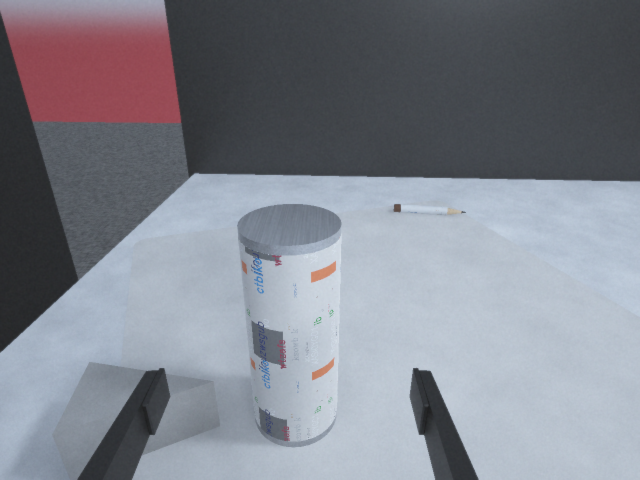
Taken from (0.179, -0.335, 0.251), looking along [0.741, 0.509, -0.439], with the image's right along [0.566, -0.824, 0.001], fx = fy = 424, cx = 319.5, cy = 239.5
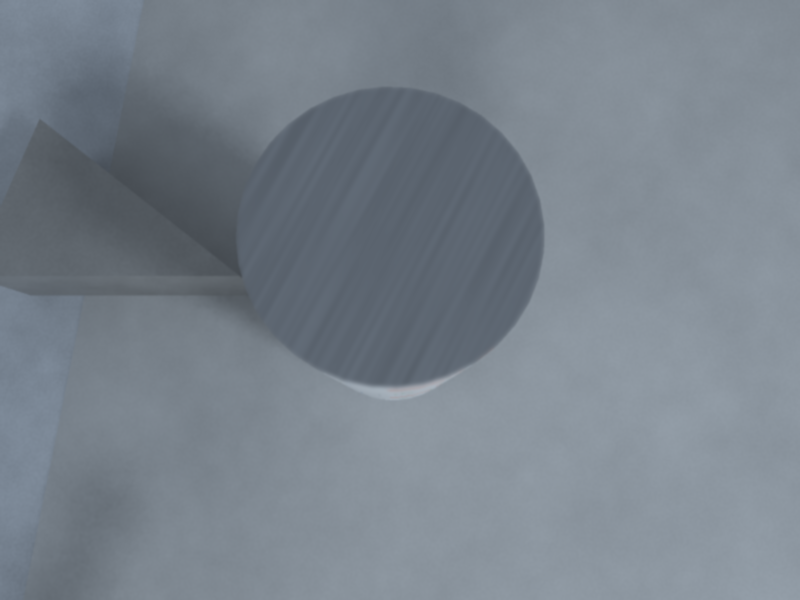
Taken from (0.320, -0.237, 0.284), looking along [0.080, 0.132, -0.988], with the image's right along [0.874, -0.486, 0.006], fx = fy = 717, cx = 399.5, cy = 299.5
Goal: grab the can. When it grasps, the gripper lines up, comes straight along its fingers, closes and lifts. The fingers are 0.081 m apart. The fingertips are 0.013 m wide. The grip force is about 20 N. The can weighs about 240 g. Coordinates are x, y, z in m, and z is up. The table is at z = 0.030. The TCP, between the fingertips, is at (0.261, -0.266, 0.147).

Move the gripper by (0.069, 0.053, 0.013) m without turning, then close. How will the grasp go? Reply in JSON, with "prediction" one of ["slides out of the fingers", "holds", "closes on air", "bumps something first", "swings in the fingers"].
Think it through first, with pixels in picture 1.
Open fingertips: (209, 234) and (370, 234)
Their height above the table: 0.130 m
Way in: clear.
The fingers overlap it by 0.021 m from their tips.
Width at the pads: 0.051 m
Once gripped, the pads press on it about 15° from head-on.
Weight: about 240 g
Center of mass: (293, 328)
The pads can hold that.
Answer: {"prediction": "holds"}

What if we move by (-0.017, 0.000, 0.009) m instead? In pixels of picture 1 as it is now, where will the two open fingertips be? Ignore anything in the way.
(114, 393) and (390, 393)

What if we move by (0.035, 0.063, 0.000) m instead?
(143, 280) and (315, 280)
